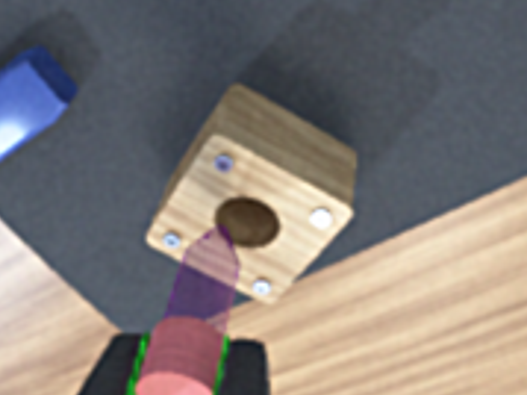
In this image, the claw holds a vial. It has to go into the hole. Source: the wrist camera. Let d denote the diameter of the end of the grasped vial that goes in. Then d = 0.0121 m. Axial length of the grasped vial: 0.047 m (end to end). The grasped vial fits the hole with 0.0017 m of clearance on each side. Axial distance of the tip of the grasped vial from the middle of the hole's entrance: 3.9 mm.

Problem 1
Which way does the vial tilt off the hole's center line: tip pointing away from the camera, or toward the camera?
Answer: away

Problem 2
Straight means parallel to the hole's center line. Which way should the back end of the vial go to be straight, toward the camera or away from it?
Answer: Away from the camera, by 2°.

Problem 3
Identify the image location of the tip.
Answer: (220, 229)

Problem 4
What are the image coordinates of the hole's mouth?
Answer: (247, 223)

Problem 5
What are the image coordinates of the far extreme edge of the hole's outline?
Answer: (240, 247)

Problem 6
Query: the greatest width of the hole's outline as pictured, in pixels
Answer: 68

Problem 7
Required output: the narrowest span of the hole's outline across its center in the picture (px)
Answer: 51

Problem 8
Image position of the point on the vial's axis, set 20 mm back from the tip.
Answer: (203, 292)

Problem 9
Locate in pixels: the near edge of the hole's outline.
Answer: (254, 198)

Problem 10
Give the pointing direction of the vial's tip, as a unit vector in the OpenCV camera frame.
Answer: [0.00, -0.56, 0.83]

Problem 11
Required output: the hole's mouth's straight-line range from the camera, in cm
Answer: 16.3 cm

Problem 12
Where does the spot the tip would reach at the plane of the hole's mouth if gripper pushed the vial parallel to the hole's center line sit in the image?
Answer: (224, 218)

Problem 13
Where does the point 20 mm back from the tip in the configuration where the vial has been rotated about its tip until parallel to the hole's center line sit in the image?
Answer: (202, 294)
